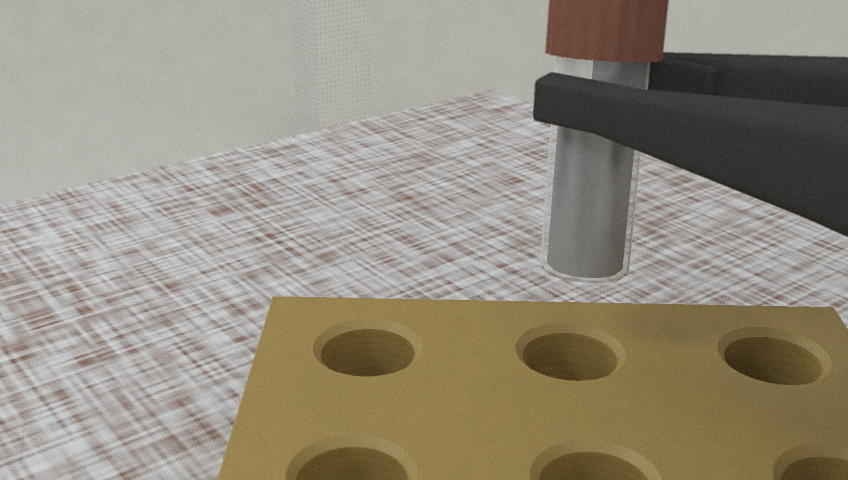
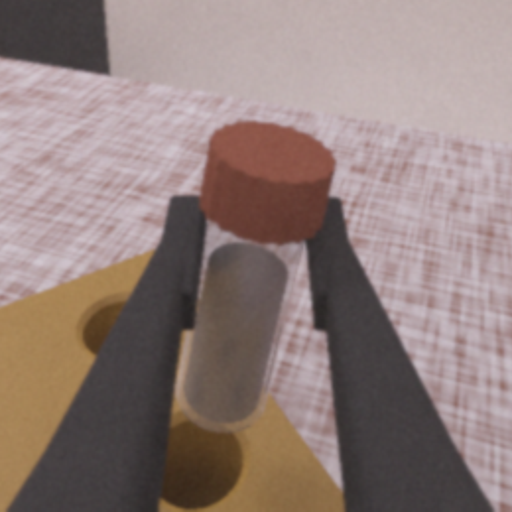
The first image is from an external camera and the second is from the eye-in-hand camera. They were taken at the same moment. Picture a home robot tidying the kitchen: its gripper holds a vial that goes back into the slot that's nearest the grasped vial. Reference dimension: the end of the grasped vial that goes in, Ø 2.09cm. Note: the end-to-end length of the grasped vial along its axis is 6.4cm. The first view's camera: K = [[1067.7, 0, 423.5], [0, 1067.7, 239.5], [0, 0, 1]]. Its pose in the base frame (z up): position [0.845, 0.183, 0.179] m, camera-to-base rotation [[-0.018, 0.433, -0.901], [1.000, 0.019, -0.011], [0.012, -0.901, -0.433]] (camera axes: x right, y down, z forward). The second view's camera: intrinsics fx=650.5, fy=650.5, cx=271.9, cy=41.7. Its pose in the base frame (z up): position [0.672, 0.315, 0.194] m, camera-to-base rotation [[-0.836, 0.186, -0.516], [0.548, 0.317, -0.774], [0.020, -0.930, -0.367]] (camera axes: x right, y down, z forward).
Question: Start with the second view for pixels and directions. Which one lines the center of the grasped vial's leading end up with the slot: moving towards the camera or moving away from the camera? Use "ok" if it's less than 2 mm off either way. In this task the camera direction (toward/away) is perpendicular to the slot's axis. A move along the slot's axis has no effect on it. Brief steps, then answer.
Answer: The second view: tip at (220, 396), slot at (196, 456)
The first view: tip at (583, 271), slot at (570, 350)
Let g be the gap along the axis, d the offset away from the second view's camera, and s the offset to the right in the second view
s ≈ 6.1 mm
In the second view it looks 11.1 mm out along the axis: 0.59 g + 0.81 d - 0.02 s = 11.1
In the first view it looks 18.9 mm out along the axis: 0.86 g + 0.16 d + 0.49 s = 18.9
Solving: g = 18.4 mm, d = 0.4 mm
So: ok
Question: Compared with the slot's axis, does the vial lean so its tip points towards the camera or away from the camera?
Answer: towards
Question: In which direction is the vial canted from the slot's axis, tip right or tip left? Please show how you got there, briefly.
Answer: Tip at (220, 396)
50 mm back along its center line: (260, 209)
If it were straight, that would be at (218, 216)
The difference has a component of 43.4 px right
At about 4.86 px/mm, that's 43.4 / 4.86 = 8.9 mm
Its rear end leans asin(8.9 / 50) = 10° that way, so its tip points left
So: left
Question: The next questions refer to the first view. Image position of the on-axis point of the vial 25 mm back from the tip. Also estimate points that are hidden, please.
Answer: (593, 167)
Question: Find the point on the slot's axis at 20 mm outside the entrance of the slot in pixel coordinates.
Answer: (576, 276)
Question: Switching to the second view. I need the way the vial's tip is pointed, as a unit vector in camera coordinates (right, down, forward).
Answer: [-0.19, 0.94, 0.29]
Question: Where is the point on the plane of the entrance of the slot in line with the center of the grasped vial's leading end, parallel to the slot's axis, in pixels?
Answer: (221, 452)
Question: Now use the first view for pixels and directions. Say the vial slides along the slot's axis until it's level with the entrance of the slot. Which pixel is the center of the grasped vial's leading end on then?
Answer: (578, 338)
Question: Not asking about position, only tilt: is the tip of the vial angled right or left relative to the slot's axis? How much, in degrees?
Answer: 0 degrees
